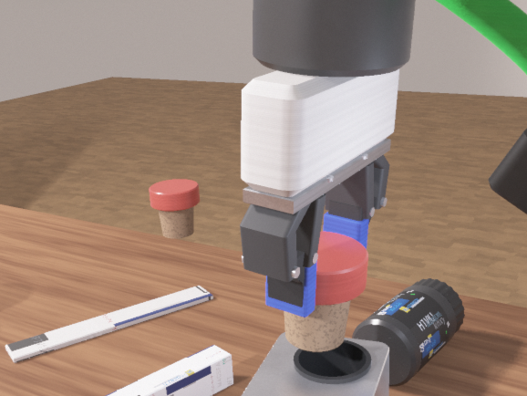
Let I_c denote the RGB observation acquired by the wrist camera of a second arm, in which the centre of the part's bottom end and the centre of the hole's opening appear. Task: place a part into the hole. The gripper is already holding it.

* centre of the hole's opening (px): (332, 358)
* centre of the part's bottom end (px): (314, 334)
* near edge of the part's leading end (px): (314, 351)
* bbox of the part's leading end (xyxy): [285, 319, 344, 351]
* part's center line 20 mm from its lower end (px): (316, 298)
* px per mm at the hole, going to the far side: 1.1
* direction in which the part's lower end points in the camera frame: [-0.01, 0.92, 0.39]
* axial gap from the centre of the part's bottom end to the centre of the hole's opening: 10.0 mm
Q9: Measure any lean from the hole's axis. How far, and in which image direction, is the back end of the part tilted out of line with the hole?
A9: 4.0° to the right
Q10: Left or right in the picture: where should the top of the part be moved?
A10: Left
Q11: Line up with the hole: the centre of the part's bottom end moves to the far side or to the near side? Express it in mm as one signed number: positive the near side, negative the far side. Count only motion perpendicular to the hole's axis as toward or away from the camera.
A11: +4.5
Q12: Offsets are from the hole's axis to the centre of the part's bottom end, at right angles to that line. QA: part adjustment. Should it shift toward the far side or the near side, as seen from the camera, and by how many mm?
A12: Near side, 4.5 mm
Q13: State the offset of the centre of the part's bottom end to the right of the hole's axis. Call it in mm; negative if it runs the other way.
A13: -7.9
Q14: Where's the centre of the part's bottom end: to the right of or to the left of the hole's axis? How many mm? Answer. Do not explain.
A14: 7.9 mm left
